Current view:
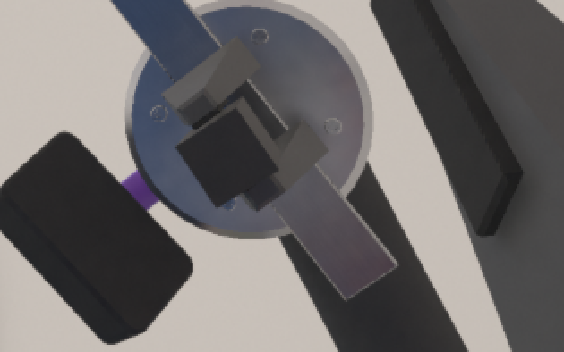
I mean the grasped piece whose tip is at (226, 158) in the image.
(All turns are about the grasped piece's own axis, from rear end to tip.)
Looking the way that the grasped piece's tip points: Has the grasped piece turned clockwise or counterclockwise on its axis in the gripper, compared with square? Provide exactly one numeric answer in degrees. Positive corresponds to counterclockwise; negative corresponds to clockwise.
4

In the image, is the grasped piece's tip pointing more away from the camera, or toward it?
toward
